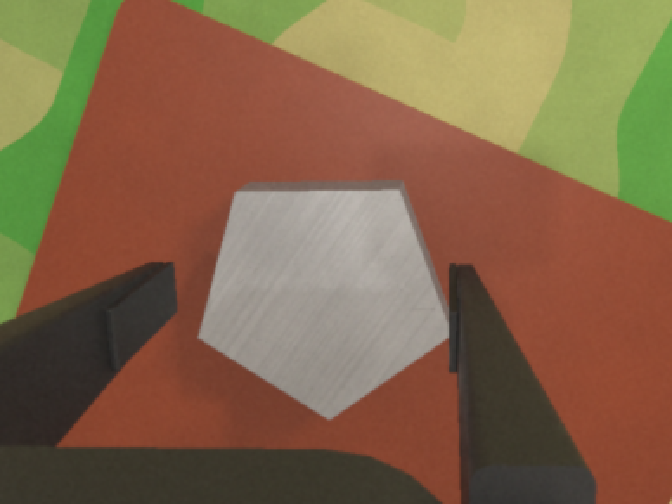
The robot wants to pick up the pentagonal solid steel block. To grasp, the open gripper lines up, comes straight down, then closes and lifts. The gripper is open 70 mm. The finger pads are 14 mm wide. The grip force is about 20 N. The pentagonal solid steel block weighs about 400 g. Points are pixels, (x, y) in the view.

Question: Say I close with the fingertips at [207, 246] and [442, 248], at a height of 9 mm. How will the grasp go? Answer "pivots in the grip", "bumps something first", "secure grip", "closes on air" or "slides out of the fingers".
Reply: secure grip
